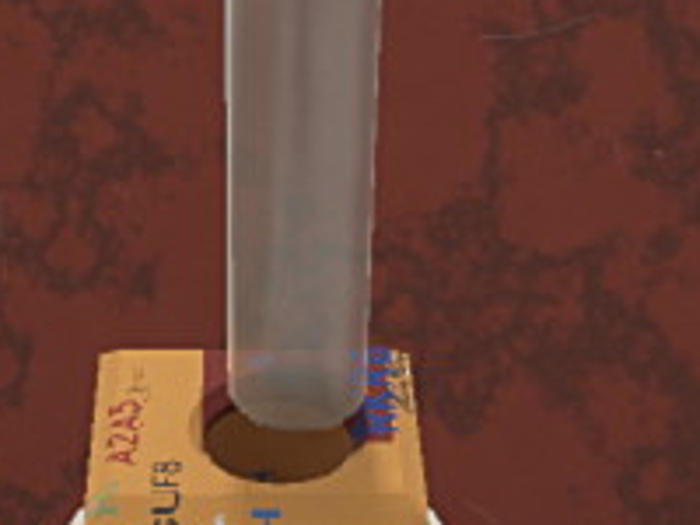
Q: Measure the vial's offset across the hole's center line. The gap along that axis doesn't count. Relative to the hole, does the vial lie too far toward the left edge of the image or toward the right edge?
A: It lies too far toward the right edge.

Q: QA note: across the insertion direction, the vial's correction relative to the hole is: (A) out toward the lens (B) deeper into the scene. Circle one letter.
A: A

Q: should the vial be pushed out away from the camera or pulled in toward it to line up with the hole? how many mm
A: pulled in toward the camera, 4 mm

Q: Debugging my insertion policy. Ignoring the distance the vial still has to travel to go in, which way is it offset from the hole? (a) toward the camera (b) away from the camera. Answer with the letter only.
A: b
